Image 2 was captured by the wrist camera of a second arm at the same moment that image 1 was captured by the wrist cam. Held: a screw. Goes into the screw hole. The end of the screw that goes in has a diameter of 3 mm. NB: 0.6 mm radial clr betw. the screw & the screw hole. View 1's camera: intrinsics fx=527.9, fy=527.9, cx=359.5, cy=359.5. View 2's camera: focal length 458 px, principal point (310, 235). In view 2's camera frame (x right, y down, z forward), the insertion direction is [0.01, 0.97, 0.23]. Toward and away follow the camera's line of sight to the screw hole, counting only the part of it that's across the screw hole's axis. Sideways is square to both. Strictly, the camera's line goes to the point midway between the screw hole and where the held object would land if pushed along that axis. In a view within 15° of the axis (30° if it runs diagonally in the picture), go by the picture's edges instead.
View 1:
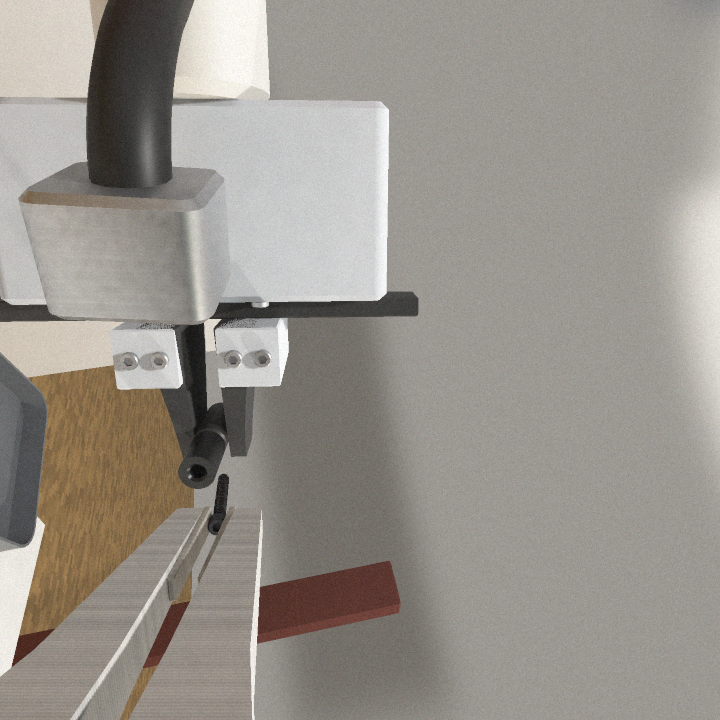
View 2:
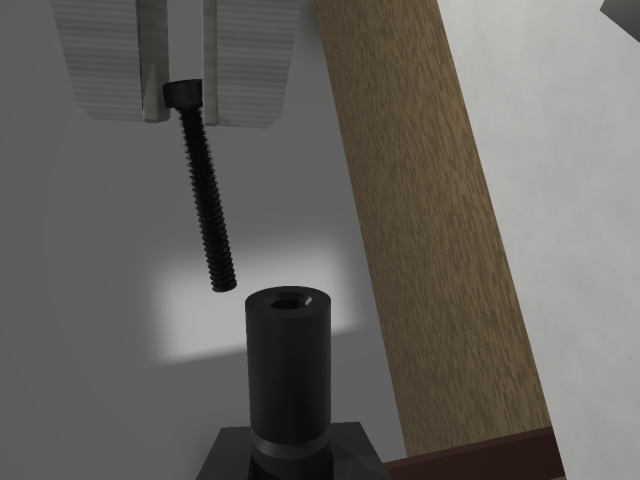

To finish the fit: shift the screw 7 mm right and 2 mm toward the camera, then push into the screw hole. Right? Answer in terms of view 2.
Not yet. Swing the screw's rear end 7.3° right, pivoting on its tip. Then make that move, and guide it straight in.
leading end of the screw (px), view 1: (223, 478)
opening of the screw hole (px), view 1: (196, 473)
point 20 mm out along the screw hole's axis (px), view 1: (177, 517)
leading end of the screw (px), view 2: (225, 287)
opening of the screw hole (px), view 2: (288, 300)
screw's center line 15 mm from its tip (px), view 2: (199, 159)
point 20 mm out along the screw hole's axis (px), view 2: (284, 122)
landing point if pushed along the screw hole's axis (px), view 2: (225, 298)
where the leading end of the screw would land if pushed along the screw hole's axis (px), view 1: (224, 475)
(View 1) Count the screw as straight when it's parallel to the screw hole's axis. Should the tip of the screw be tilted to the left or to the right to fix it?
The tip should be tilted to the right.
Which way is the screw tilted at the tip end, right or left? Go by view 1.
Left
